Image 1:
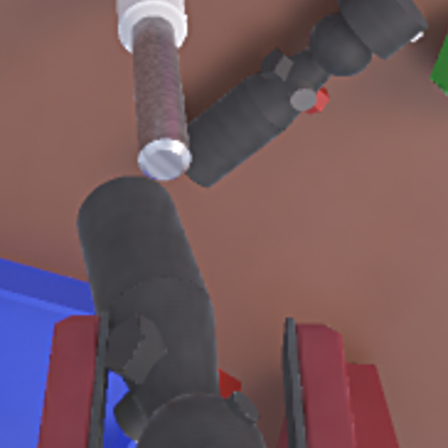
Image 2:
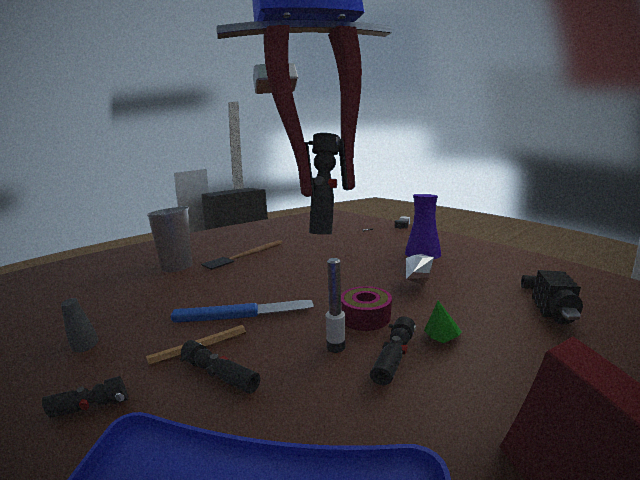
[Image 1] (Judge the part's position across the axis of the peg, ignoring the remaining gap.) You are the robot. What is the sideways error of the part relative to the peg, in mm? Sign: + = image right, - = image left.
-7 mm
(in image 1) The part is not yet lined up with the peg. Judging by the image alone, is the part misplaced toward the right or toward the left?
Toward the left
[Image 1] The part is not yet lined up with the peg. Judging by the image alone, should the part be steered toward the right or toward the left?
Toward the right
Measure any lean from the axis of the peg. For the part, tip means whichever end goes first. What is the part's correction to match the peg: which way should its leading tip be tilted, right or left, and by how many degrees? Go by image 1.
Right, 9 degrees
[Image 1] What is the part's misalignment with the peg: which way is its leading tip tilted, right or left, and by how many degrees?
Left, 9 degrees
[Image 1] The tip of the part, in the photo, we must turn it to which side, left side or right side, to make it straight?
right
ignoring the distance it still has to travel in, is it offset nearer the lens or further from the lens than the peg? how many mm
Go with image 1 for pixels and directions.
nearer the lens, 5 mm
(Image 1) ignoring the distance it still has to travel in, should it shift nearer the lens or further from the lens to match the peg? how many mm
further from the lens, 5 mm
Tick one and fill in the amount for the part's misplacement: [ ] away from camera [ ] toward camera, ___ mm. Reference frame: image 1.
Toward camera, 5 mm
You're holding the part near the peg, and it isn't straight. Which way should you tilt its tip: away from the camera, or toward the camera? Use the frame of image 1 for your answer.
toward
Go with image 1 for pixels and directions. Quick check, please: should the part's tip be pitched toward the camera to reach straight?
Yes
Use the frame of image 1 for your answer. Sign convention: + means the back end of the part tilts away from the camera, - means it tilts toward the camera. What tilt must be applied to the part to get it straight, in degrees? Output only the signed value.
+7
